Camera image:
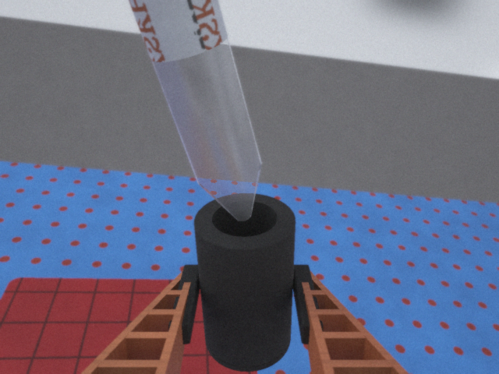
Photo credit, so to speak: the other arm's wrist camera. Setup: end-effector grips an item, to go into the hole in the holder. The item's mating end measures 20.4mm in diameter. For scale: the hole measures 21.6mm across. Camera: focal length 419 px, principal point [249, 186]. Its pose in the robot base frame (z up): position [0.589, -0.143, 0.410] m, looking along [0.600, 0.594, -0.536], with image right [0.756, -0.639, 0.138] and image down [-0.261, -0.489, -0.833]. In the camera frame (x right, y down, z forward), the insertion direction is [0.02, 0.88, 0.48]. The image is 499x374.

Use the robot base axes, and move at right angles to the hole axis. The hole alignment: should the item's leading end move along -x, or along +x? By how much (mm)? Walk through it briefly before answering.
Move right ≈ 0.3 mm, along [0.77, -0.62, 0.15]
Move farther from the camera ≈ 0.4 mm, along [0.63, 0.77, -0.07]
x: 0.3 × 0.77 + 0.4 × 0.63 = 0.5 mm
=> +x, 0.5 mm
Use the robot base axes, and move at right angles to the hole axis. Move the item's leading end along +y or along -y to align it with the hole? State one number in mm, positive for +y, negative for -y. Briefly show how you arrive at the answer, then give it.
Move right ≈ 0.3 mm, along [0.77, -0.62, 0.15]
Move farther from the camera ≈ 0.4 mm, along [0.63, 0.77, -0.07]
y: 0.3 × -0.62 + 0.4 × 0.77 = 0.1 mm
=> 0.1
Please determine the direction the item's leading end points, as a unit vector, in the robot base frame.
[0.30, -0.23, -0.93]
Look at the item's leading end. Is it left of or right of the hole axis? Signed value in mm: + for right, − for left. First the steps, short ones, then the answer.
Leading end at [243, 216], hole at [244, 217]
Gap along the axis ≈ 0.8 mm
Pushed straight in, it lands at [243, 218]
Its miss has a component of 1.0 px left
Scale that way ≈ 3.04 px/mm
Offset = 1.0 / 3.04 = 0.3 mm
=> -0.3
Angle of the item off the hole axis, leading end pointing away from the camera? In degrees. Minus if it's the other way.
5
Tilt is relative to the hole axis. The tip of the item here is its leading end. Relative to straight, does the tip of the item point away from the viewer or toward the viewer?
away
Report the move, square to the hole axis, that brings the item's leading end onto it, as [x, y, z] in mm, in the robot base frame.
[0.5, 0.1, 0.0]
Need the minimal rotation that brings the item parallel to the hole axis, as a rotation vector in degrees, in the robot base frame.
[5, 13, -2]
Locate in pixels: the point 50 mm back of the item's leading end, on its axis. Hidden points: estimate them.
[196, 70]
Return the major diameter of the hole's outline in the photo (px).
65 px
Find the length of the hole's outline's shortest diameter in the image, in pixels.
36 px
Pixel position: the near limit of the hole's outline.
[245, 236]
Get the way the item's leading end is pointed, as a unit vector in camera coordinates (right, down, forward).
[0.24, 0.81, 0.54]
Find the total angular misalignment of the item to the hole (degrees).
14 degrees
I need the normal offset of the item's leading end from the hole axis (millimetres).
0.5 mm
